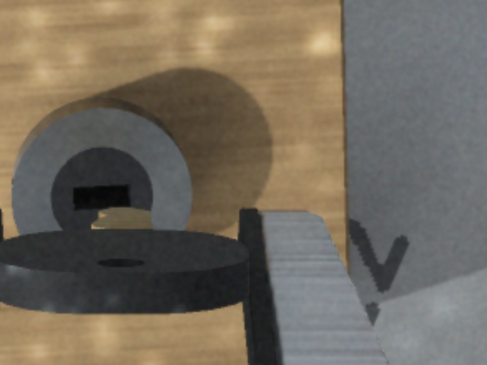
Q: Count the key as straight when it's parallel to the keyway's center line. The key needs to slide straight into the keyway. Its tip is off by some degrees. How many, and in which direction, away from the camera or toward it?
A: 10 degrees, away from the camera.
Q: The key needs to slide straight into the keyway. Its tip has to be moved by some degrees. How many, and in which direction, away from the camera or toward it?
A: 10 degrees, toward the camera.
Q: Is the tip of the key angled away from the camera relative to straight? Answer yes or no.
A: yes
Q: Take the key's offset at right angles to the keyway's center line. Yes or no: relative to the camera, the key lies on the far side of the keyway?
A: No
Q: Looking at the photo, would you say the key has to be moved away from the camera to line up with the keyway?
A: Yes
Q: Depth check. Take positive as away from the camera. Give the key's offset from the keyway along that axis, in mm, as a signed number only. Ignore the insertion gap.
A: -1.4
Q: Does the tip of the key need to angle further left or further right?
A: Further left
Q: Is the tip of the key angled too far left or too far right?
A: Too far right
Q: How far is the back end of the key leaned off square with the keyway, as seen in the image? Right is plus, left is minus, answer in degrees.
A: -2°
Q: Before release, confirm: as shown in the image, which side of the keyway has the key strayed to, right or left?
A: Right
